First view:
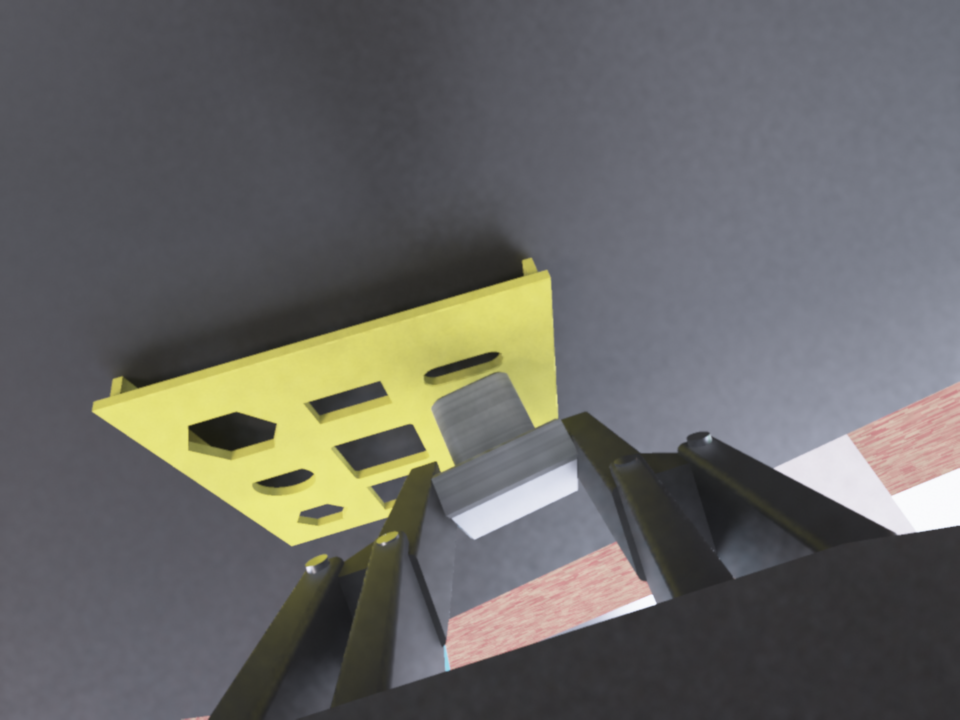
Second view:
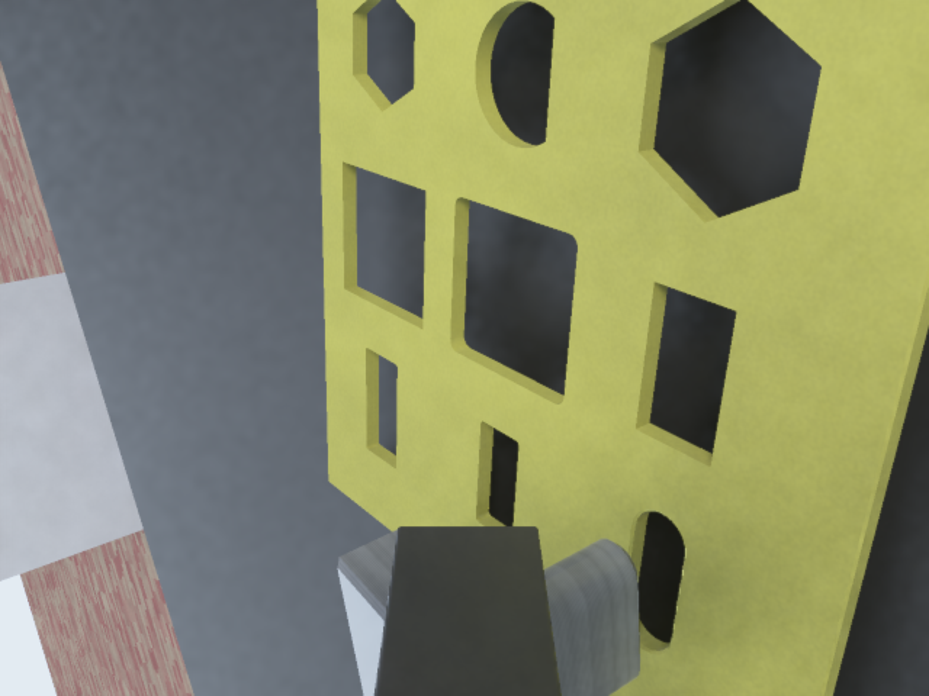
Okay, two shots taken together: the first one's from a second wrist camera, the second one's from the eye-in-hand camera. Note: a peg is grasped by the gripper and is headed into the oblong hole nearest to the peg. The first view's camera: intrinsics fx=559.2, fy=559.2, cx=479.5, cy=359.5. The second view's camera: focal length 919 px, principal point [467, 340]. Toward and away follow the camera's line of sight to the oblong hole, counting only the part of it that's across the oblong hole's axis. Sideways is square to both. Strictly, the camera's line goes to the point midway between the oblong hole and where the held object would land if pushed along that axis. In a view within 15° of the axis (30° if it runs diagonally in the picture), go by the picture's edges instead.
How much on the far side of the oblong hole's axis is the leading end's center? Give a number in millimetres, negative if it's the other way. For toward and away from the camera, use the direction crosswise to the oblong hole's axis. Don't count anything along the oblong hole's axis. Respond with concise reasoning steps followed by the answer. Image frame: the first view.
The first view: leading end at [468, 389], oblong hole at [463, 369]
The second view: leading end at [622, 606], oblong hole at [651, 583]
Let g be the gap along the axis, d the offset away from the first view's camera, and s the offset to the right in the first view
s ≈ -0.4 mm
In the first view it looks 6.9 mm out along the axis: 0.83 g + 0.56 d = 6.9
In the second view it looks 0.8 mm across the axis (down is positive): -0.81 d + 0.59 s = 0.8
Solving: g = 9.2 mm, d = -1.3 mm
Answer: -1.3

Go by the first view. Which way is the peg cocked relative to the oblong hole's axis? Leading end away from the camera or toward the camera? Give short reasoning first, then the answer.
If it were straight, the peg would be seen about 58° from end-on
It's seen about 65° from end-on
Its back end leans 65 - 58 = 7° away from the camera, so its leading end points toward the camera
Answer: toward

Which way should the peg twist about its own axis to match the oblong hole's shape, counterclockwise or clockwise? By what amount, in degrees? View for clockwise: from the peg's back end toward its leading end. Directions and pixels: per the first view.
clockwise, 4 degrees

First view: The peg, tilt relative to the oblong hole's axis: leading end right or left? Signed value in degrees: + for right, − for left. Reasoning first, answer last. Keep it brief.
Leading end at [468, 389]
30 mm back along its center line: [506, 470]
If it were straight, that would be at [492, 471]
The difference has a component of 13.8 px right
At about 3.32 px/mm, that's 13.8 / 3.32 = 4.2 mm
Its back end leans asin(4.2 / 30) = 8° that way, so its leading end points left
Answer: -8
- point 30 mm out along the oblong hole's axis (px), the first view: [486, 446]
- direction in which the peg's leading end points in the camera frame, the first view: [-0.39, -0.80, 0.46]
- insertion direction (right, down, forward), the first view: [-0.25, -0.78, 0.57]
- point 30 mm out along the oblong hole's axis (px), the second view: [527, 659]
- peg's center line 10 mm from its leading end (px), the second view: [576, 634]
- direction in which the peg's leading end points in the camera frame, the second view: [0.83, -0.31, 0.46]
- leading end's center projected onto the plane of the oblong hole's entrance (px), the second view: [657, 585]
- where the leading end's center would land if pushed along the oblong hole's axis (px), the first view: [462, 367]

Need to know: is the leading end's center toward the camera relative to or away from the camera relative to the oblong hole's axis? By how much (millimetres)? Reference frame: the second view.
toward, 1.0 mm

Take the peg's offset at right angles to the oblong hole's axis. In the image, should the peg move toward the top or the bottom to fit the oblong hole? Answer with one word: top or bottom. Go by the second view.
top

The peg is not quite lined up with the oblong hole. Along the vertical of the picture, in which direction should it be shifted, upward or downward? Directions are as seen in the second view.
Upward
